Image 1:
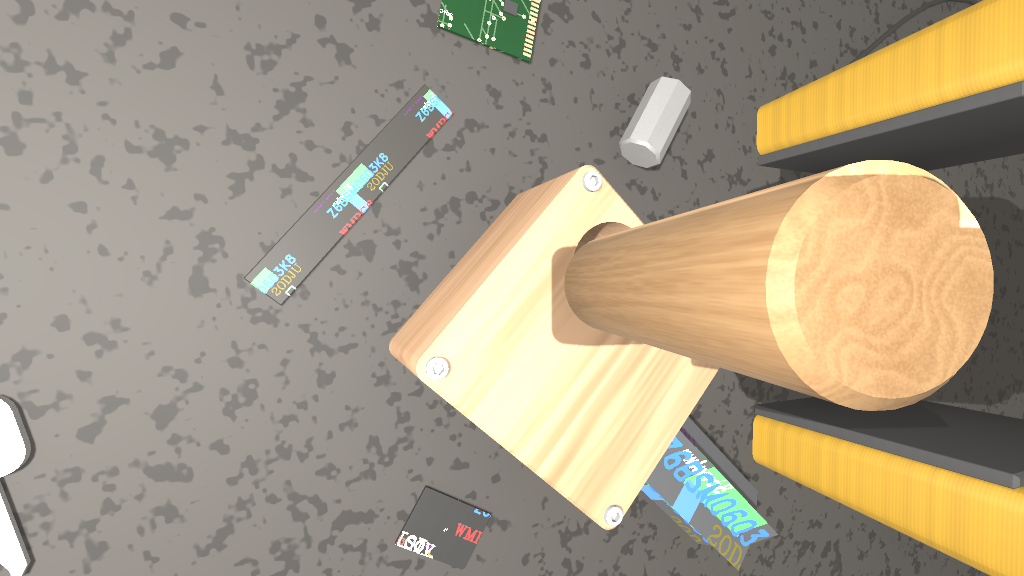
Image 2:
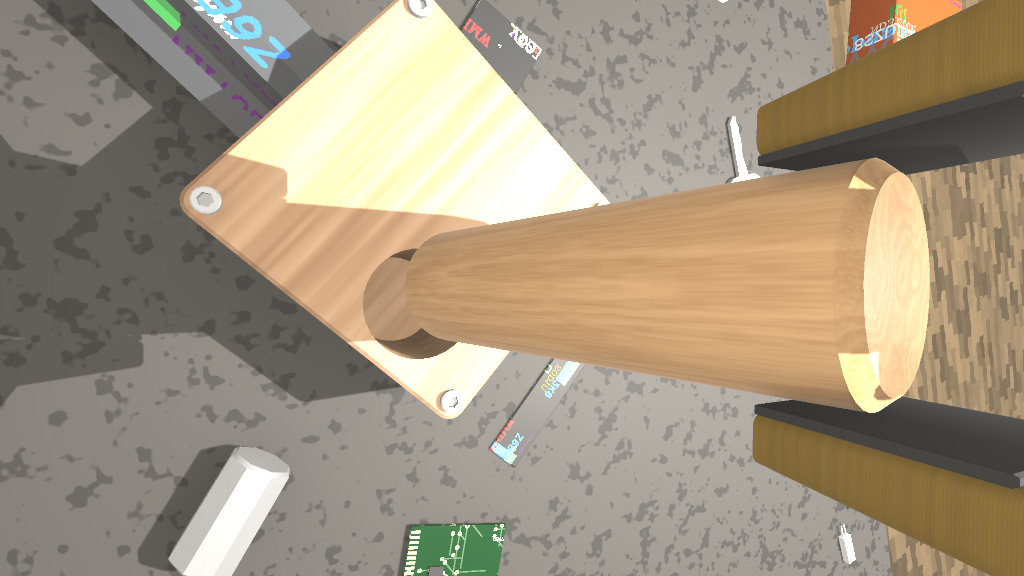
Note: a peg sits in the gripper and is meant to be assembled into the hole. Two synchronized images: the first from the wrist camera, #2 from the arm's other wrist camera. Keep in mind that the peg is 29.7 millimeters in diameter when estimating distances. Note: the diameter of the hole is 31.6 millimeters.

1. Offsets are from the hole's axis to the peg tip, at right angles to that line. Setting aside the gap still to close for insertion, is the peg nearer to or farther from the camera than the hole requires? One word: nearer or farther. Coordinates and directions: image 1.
nearer

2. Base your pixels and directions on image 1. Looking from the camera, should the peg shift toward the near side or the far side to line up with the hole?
Far side

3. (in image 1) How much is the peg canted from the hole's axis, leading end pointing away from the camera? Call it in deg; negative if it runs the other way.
+15

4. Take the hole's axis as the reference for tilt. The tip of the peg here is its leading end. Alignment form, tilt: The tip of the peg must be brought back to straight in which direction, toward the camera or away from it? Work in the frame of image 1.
The tip must be brought back 15° toward the camera.

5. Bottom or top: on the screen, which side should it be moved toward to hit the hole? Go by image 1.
top

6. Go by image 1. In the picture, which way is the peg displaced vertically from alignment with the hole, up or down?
Down
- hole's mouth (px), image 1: x=613, y=268
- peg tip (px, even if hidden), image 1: x=608, y=283
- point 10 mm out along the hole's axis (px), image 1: x=631, y=267
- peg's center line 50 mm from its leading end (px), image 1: x=685, y=284
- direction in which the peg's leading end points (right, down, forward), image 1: [-0.13, -0.02, 0.99]
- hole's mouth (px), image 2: x=420, y=303
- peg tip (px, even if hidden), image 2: x=451, y=286
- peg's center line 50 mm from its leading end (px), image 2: x=584, y=286
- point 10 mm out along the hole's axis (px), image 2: x=428, y=305
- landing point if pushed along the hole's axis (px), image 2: x=444, y=286
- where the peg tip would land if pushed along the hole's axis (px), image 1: x=595, y=283

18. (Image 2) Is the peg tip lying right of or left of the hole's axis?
right
